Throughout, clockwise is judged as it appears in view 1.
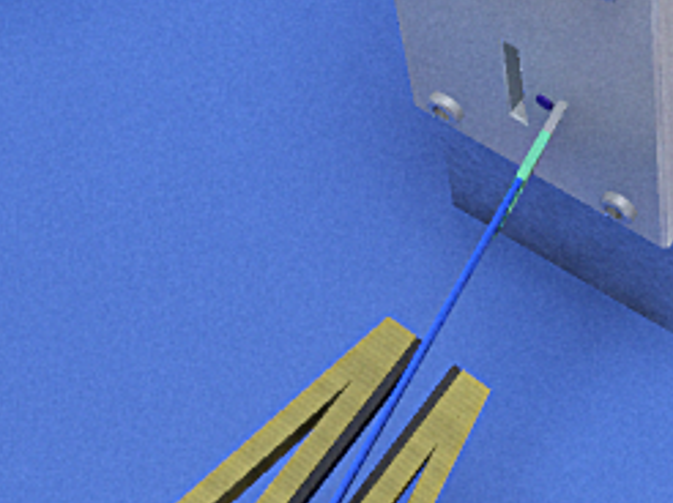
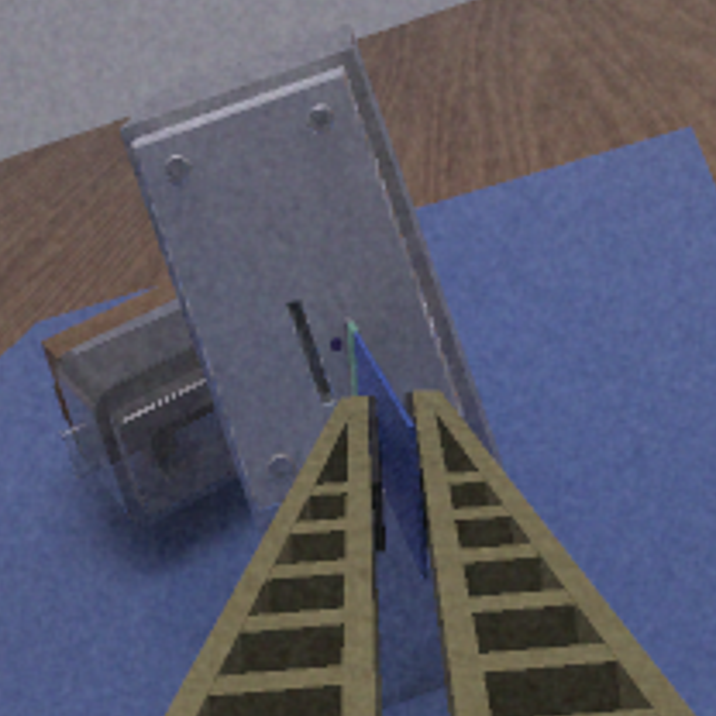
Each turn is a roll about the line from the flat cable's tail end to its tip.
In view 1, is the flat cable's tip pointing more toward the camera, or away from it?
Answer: Away
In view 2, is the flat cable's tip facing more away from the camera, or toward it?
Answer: Away
